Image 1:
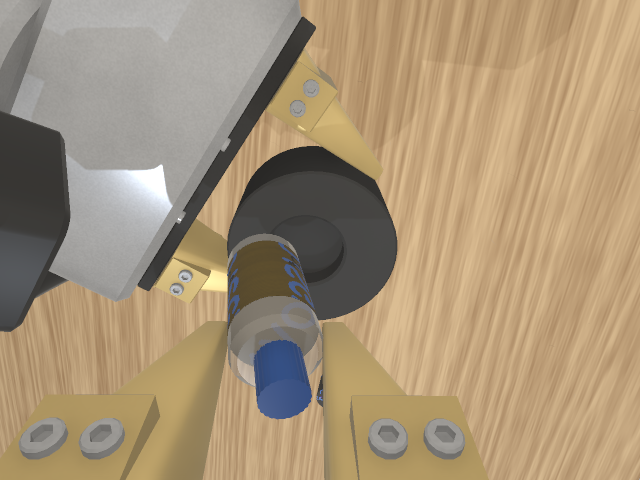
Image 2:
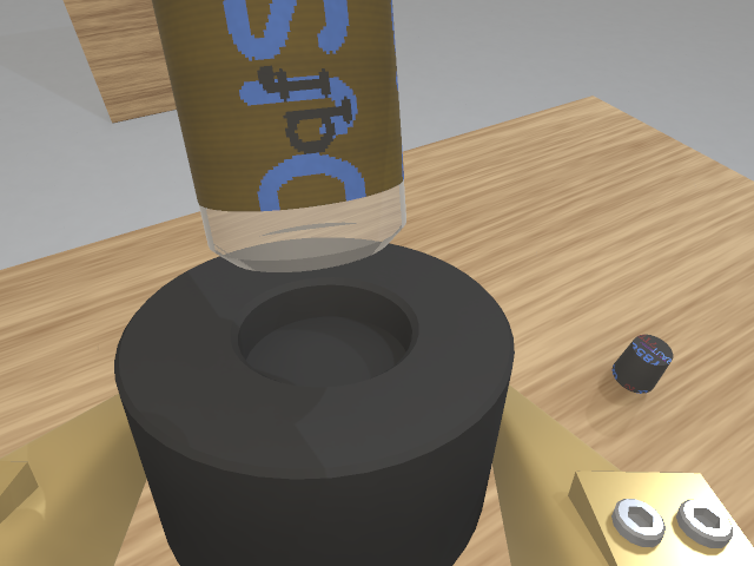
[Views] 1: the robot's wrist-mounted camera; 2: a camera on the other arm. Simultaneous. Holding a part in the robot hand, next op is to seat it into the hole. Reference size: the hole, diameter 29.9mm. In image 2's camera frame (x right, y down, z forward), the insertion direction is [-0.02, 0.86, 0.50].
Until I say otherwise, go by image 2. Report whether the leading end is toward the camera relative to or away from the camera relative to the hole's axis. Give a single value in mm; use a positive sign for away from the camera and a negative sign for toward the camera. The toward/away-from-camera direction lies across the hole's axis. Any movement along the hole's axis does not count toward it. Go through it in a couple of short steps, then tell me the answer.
Image 2: leading end at (311, 243), hole at (326, 323)
Image 1: leading end at (263, 262), hole at (305, 252)
Let g be the gap along the axis, d the offset away from image 2's camera, and s the offset to the right in image 2
s ≈ -1.6 mm
In image 2 it looks 9.5 mm out along the axis: 0.82 g + 0.57 d + 0.01 s = 9.5
In image 1 it looks -14.1 mm across the axis (right is positive): 0.9 d - 0.44 s = -14.1
Solving: g = 23.0 mm, d = -16.4 mm
=> -16.4
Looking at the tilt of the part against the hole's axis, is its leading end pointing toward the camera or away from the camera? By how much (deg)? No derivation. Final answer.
Toward, 9 deg
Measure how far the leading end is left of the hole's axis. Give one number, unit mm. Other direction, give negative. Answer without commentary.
1.6
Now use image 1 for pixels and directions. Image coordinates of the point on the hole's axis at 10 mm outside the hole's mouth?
(305, 265)
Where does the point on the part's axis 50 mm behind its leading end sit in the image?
(280, 372)
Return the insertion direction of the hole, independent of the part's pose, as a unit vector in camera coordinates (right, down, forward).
[-0.01, -0.46, 0.89]
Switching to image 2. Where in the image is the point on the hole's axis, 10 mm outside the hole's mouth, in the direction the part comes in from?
(324, 272)
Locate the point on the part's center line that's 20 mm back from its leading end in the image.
(284, 60)
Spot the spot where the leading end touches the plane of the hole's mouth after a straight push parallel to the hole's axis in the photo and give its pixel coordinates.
(318, 389)
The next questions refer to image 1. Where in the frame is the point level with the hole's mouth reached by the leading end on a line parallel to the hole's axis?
(269, 231)
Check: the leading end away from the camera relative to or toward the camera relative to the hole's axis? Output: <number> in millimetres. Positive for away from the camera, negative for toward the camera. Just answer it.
-7.3
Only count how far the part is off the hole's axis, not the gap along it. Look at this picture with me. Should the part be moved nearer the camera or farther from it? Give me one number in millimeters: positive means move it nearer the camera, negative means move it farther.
-7.3 mm
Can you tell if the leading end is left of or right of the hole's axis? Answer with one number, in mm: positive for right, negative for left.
-14.8
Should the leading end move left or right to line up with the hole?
Right
